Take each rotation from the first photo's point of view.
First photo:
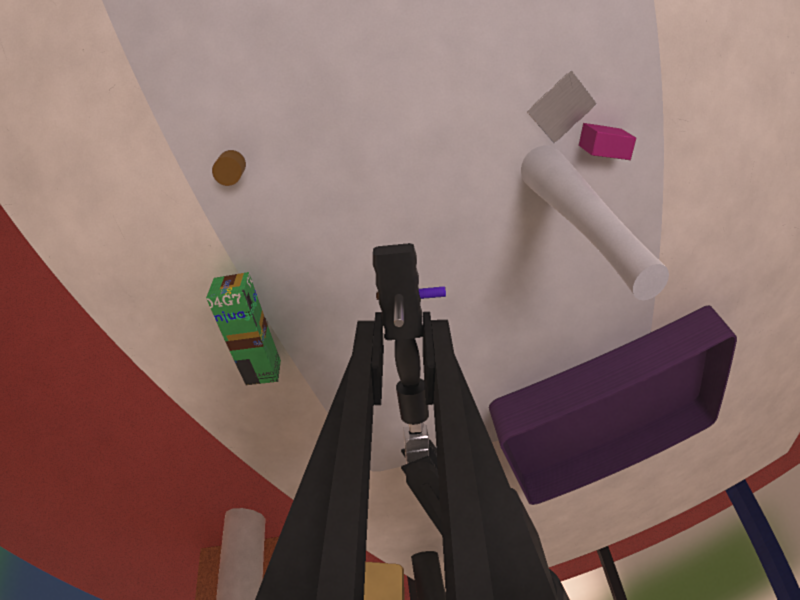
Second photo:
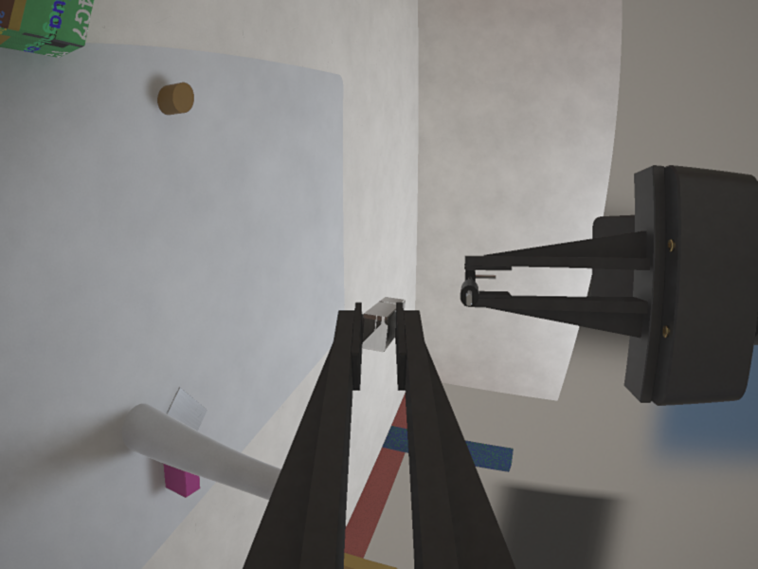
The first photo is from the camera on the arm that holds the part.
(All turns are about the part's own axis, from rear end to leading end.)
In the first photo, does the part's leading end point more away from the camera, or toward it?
Away
